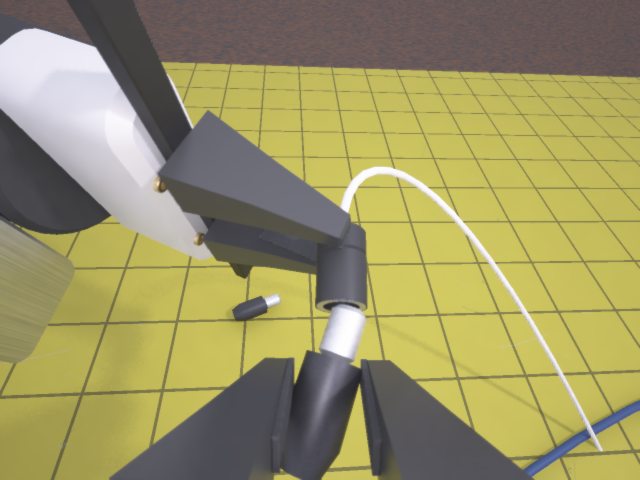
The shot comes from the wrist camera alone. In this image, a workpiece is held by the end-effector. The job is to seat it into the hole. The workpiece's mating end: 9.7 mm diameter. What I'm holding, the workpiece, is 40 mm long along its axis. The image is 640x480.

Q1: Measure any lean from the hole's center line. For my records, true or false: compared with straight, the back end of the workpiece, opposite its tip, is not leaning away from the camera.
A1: False
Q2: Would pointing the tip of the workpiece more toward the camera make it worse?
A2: Yes
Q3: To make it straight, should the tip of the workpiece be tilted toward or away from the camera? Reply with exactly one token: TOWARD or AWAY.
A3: AWAY
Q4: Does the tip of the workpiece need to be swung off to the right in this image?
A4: No.
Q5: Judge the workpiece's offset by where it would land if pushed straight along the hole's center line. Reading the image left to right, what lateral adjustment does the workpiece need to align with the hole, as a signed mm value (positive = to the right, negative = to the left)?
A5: -2.6 mm
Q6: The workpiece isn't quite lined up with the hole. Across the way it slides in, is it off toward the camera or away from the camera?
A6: toward
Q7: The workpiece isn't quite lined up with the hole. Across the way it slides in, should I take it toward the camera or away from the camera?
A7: away
